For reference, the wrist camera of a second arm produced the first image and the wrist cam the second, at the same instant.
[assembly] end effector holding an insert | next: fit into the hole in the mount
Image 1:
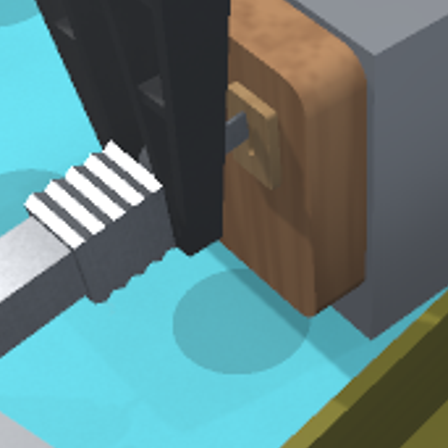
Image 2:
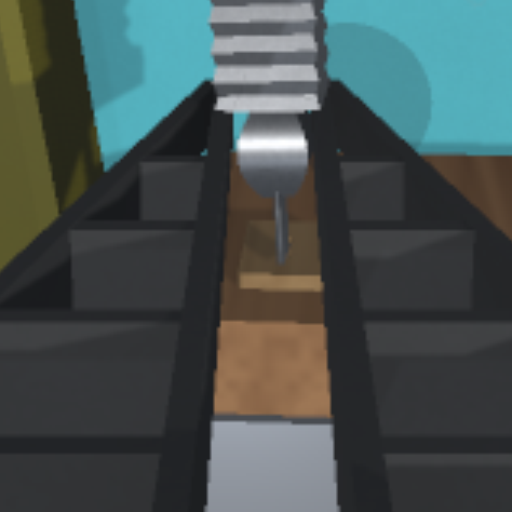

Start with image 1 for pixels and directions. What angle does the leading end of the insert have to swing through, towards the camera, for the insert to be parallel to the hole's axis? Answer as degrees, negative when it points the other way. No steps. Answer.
-1
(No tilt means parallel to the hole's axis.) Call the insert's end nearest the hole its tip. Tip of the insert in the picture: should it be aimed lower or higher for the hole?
lower
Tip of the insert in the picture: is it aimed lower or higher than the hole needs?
higher
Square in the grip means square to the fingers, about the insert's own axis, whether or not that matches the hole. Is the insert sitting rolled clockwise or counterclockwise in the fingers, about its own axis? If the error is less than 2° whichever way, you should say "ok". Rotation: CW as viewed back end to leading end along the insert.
Clockwise
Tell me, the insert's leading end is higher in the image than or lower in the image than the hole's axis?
Higher
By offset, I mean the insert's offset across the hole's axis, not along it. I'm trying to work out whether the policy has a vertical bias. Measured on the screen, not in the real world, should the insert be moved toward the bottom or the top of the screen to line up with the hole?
Bottom
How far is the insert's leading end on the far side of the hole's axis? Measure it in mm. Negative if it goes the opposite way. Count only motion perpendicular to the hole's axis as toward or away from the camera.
-2
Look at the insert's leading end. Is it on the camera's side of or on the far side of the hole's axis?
Camera's side
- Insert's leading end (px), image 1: [245, 124]
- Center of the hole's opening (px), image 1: [249, 139]
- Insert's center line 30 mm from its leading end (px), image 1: [48, 264]
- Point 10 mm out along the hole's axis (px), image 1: [184, 176]
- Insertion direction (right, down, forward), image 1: [0.72, -0.53, 0.45]
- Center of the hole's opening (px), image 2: [285, 246]
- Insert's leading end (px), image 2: [283, 255]
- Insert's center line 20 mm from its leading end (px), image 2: [272, 53]
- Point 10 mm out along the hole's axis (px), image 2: [285, 151]
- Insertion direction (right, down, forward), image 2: [0.00, 0.96, 0.29]
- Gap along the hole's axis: 0 mm
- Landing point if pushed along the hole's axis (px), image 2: [283, 258]
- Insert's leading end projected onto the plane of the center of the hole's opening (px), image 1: [247, 123]
